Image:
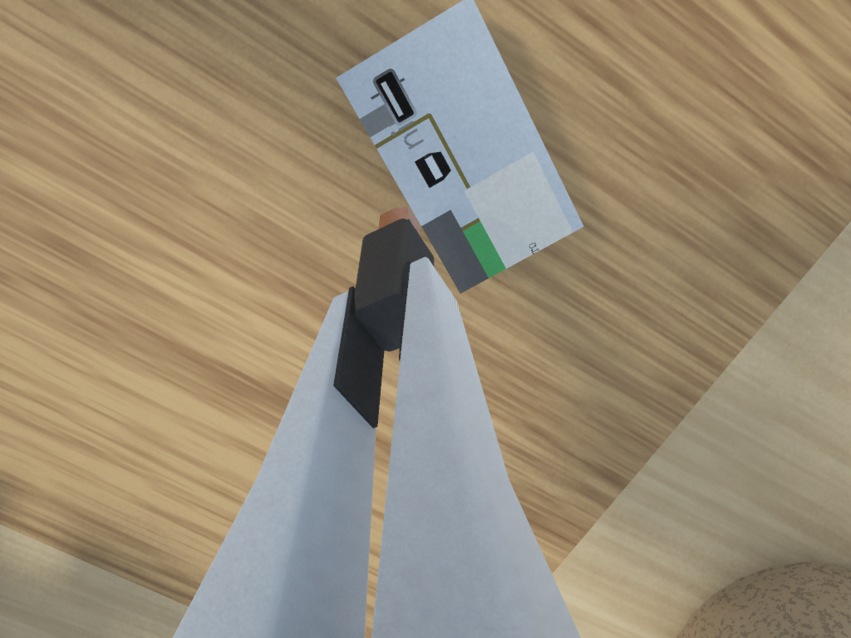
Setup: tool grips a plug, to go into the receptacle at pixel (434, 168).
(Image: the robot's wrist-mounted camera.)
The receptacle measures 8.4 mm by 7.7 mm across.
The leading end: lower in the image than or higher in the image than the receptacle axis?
lower
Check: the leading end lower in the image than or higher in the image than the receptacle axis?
lower
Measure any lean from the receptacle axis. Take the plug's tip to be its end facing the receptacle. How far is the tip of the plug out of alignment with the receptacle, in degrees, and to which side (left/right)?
3 degrees, right
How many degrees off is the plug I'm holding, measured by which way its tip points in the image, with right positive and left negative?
3°
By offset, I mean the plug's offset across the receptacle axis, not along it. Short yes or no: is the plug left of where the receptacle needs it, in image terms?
Yes
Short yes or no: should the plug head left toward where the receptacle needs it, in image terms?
No
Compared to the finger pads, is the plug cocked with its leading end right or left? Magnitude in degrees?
0 degrees
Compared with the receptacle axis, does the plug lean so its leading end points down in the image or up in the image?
up
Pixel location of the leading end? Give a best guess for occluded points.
(401, 220)
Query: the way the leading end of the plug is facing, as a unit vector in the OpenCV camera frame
[0.02, -0.66, 0.75]
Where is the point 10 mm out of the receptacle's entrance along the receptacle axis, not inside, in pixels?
(436, 173)
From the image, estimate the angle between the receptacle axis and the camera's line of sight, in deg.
8
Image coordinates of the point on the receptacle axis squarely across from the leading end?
(439, 181)
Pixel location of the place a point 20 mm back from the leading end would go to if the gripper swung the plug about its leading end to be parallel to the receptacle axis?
(401, 239)
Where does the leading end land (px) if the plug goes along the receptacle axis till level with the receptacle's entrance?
(400, 203)
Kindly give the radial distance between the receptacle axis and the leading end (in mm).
13.5
